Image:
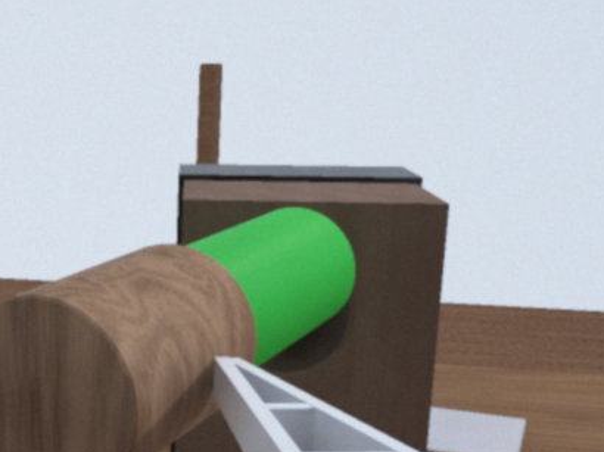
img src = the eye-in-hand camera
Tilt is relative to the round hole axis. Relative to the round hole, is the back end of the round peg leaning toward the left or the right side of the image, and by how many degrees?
Toward the left side, 25 degrees
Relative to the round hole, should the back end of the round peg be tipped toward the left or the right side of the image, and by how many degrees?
Toward the right side, 25 degrees
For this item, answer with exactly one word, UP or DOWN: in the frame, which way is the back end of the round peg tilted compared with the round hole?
DOWN
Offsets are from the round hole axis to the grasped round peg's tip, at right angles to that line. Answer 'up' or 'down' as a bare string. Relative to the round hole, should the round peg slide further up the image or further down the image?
down
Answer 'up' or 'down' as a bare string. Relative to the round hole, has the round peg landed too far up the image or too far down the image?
up
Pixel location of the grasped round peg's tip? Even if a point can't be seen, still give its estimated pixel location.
(295, 267)
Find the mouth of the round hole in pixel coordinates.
(286, 314)
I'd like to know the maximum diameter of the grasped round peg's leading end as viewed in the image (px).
121 px
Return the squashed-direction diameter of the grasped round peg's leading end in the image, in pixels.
113 px
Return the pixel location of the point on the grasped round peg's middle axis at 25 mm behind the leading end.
(254, 289)
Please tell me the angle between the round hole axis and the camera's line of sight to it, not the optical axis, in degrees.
14°
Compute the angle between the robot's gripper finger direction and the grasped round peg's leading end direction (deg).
34°
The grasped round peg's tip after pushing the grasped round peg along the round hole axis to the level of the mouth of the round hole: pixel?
(289, 255)
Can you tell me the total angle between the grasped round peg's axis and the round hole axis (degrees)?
25°
